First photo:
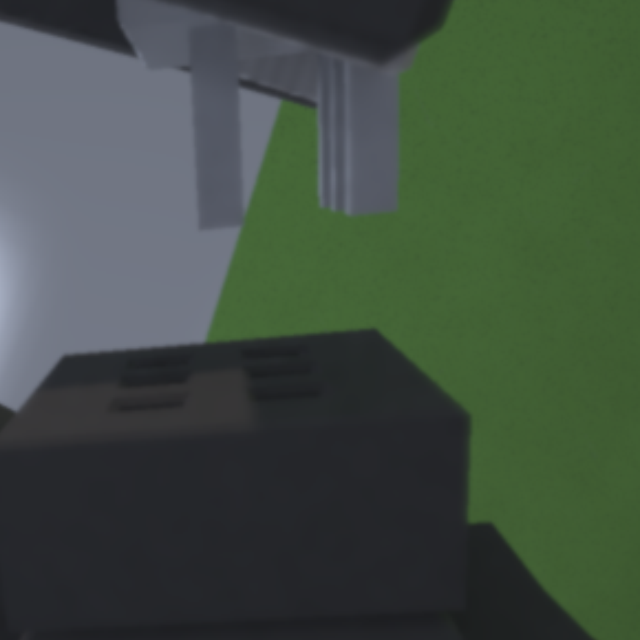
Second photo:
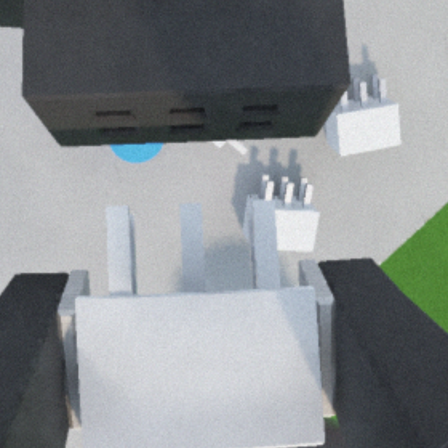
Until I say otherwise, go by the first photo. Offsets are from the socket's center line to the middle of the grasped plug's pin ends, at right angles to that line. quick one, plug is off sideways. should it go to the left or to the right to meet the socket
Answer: to the left
